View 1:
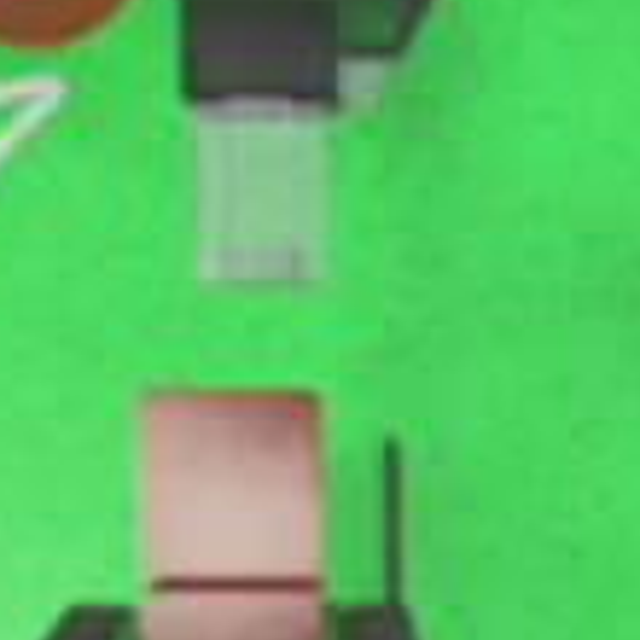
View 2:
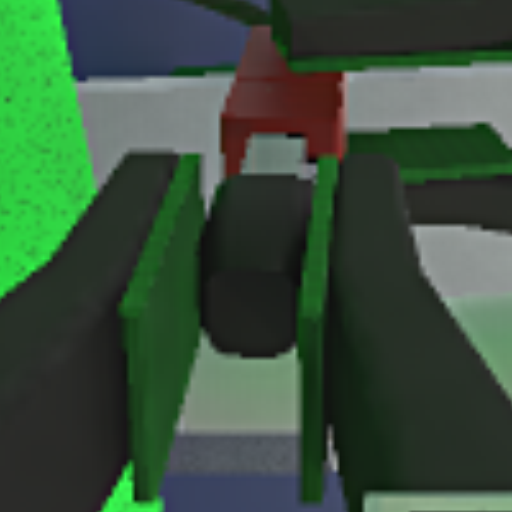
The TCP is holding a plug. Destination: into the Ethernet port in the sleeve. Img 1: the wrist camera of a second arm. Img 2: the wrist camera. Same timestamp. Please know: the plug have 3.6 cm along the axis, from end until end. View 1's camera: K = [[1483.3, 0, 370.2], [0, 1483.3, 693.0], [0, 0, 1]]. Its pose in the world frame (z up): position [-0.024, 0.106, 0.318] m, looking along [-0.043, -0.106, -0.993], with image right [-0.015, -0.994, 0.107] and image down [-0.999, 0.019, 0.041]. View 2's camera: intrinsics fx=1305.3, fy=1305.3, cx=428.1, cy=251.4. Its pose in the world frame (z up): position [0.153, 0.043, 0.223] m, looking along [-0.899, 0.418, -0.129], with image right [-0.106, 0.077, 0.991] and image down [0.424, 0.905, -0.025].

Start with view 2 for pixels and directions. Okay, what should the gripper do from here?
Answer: Shift the plug 2.8 mm away from the camera. Then guide it straight in.
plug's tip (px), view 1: (262, 288)
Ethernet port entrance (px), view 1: (233, 389)
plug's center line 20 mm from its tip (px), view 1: (260, 49)
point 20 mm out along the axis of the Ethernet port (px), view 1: (230, 157)
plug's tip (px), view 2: (278, 180)
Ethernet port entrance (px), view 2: (279, 175)
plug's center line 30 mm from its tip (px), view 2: (256, 287)
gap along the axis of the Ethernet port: 8.8 mm
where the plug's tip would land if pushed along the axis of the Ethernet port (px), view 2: (283, 155)
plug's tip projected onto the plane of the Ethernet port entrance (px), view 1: (264, 389)
